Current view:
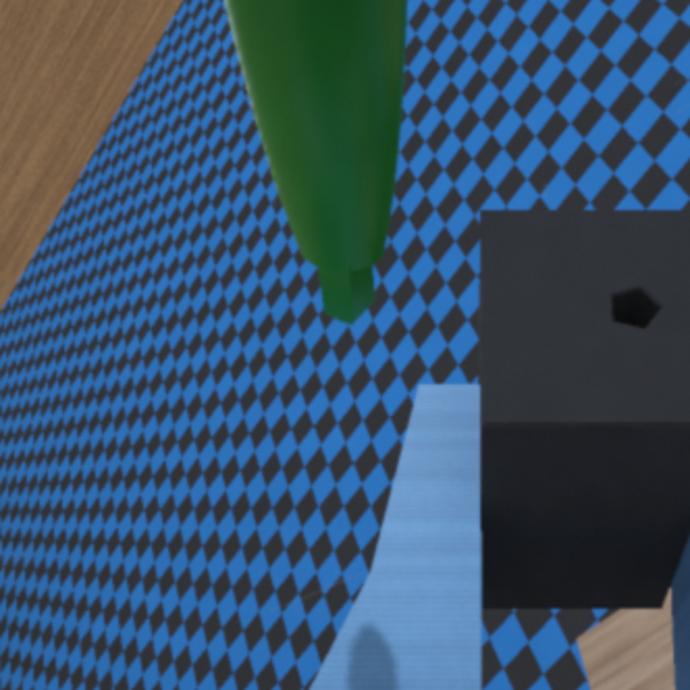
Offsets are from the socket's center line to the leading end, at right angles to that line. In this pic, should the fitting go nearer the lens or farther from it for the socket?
Farther

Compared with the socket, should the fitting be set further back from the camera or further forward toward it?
Further back

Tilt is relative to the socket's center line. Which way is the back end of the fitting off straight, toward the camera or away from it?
Toward the camera, by 5°.

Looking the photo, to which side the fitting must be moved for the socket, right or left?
Right

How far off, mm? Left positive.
25.9 mm

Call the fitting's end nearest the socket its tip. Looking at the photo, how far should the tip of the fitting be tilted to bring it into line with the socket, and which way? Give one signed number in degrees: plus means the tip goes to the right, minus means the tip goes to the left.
3°

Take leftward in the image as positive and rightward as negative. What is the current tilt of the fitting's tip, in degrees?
3°

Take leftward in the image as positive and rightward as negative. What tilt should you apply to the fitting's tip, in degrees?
-3°
